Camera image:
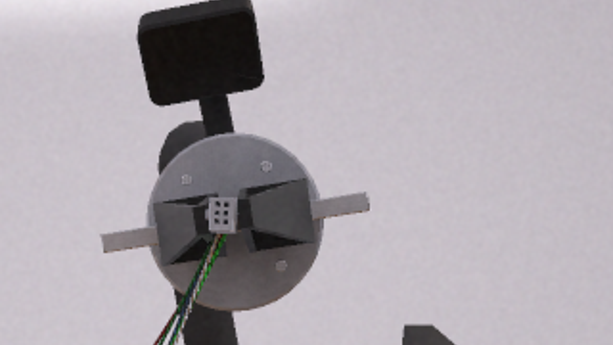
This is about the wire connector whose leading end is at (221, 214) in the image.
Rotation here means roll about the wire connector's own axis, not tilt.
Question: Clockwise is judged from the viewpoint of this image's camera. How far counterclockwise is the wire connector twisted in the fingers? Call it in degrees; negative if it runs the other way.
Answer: -11
